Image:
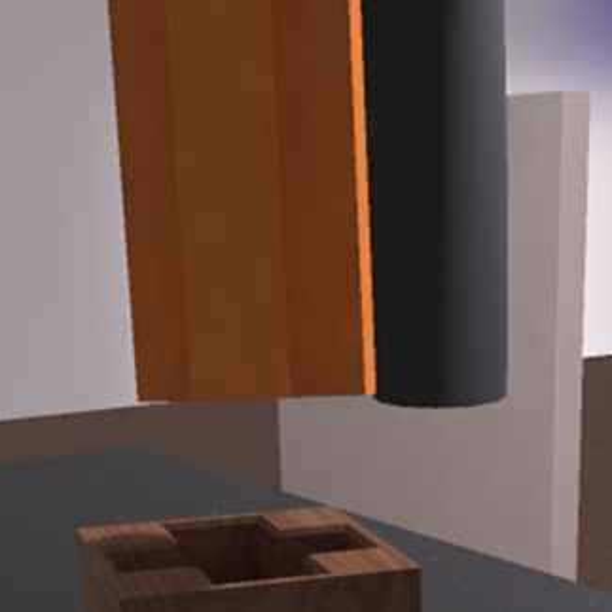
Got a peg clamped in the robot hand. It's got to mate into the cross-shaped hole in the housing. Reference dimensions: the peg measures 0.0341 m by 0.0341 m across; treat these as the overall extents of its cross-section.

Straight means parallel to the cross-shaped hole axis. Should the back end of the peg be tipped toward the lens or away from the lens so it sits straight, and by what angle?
Toward the lens, 7.6°

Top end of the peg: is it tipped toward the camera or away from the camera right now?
away

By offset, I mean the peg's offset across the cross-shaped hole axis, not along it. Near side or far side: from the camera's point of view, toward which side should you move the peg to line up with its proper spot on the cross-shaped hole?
Near side

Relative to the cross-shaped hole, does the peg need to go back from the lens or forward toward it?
Forward toward the lens, 12.1 mm.

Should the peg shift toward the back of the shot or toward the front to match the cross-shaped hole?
Toward the front

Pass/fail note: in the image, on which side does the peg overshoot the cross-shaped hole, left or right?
Right

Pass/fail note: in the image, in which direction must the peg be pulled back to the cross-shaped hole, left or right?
Left
